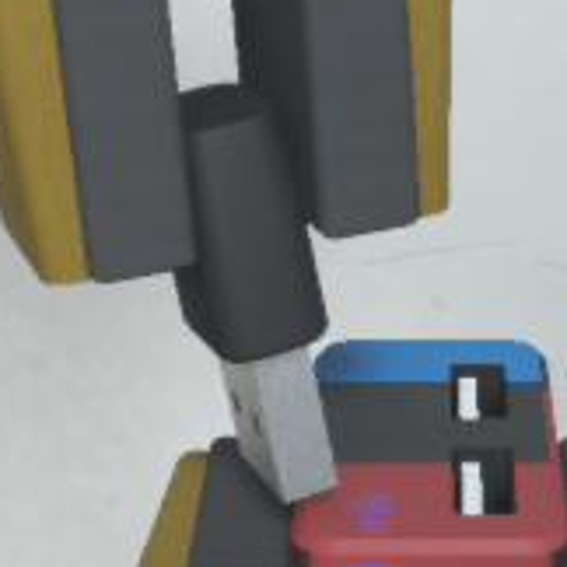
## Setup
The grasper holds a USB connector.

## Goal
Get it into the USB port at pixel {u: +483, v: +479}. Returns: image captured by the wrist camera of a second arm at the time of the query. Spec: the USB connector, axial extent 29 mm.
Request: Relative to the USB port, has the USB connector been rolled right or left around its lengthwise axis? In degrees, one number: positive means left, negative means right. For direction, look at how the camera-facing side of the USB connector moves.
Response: -21

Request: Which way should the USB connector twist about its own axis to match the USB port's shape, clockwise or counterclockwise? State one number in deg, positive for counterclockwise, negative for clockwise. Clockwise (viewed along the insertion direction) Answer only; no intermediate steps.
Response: -21

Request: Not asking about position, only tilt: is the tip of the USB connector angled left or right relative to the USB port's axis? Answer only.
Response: right

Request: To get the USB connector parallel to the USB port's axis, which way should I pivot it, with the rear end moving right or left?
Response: right

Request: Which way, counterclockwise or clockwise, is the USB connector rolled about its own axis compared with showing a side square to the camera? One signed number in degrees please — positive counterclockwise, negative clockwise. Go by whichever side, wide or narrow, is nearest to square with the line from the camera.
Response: 13

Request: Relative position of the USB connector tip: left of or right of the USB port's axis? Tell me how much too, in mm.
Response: left, 15 mm

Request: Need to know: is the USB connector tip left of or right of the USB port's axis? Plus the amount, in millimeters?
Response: left, 15 mm
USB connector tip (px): (289,471)
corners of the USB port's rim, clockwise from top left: (451,448), (512,448), (517,513), (453,513)
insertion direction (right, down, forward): [0.00, 0.91, 0.41]
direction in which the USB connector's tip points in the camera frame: [0.18, 0.90, 0.40]
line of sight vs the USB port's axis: 66°
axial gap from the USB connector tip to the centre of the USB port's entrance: 1 mm
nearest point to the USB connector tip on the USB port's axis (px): (483,469)
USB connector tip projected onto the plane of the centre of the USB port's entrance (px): (289,481)
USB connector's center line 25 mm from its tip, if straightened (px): (280,158)
